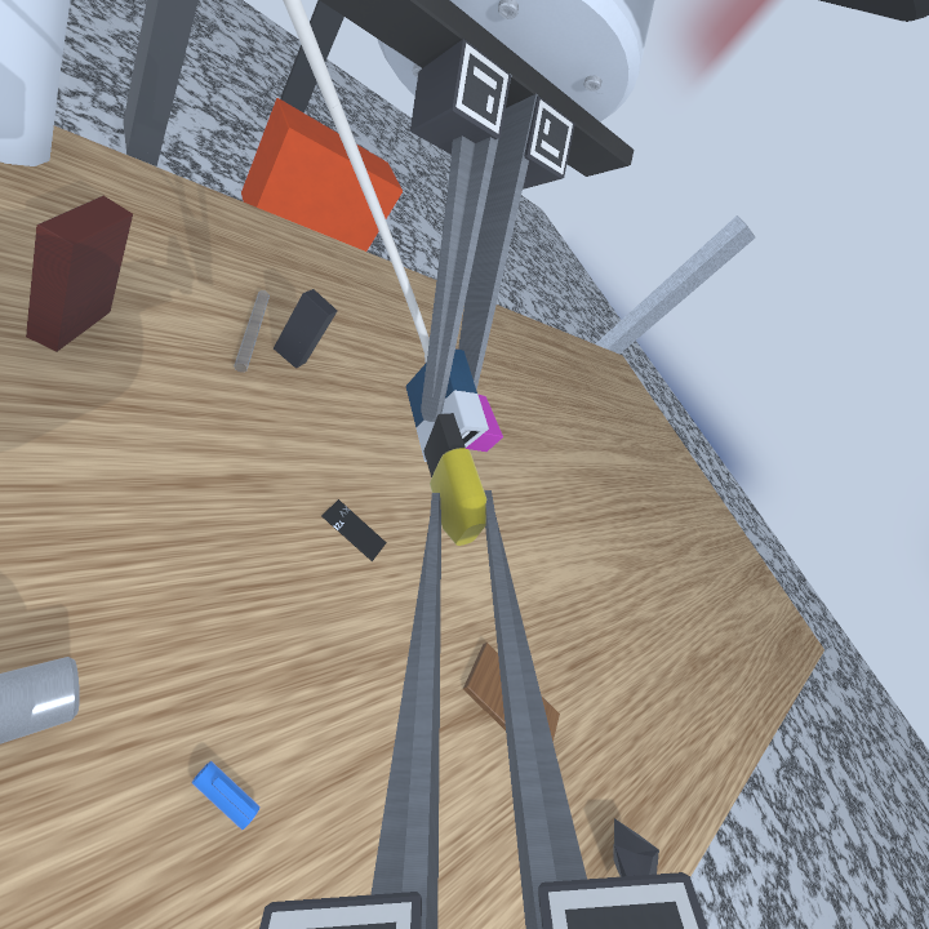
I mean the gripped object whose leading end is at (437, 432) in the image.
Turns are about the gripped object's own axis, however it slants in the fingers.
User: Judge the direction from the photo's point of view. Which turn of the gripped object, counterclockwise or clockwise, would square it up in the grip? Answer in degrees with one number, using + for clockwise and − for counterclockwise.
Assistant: -18
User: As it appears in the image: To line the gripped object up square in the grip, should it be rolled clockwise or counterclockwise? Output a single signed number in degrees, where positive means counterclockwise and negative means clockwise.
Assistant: 18
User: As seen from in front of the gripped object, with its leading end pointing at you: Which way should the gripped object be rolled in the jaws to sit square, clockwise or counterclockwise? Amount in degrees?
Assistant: 18° clockwise
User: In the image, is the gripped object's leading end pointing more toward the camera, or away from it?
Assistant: away
